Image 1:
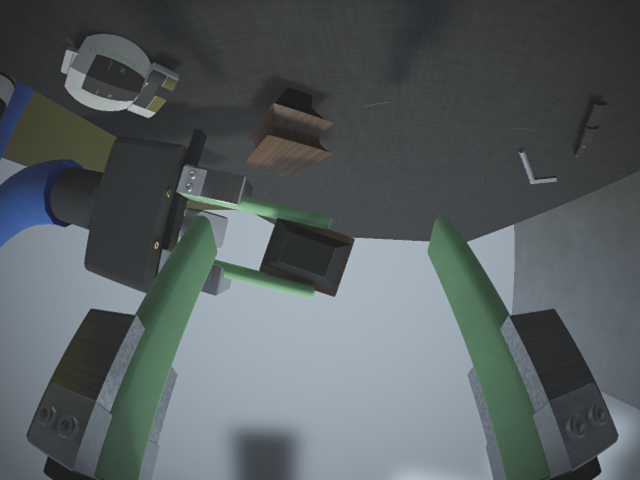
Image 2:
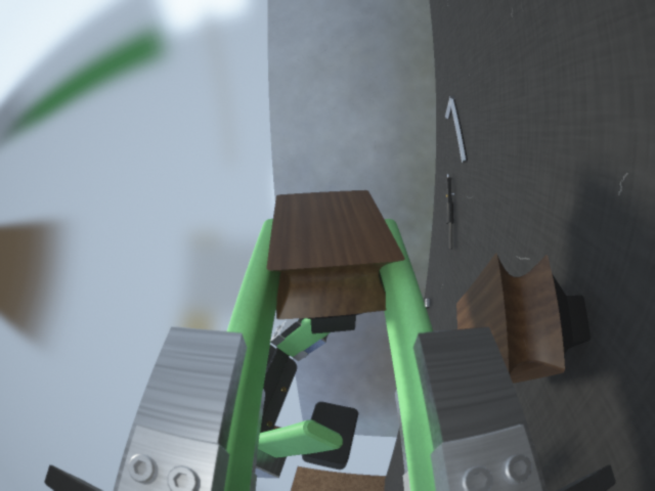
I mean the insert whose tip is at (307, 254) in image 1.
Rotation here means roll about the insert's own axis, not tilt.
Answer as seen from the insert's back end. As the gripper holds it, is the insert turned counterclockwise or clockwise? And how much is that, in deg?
Counterclockwise, 6°

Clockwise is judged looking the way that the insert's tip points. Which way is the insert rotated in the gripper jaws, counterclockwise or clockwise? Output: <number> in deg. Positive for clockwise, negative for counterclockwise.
-6
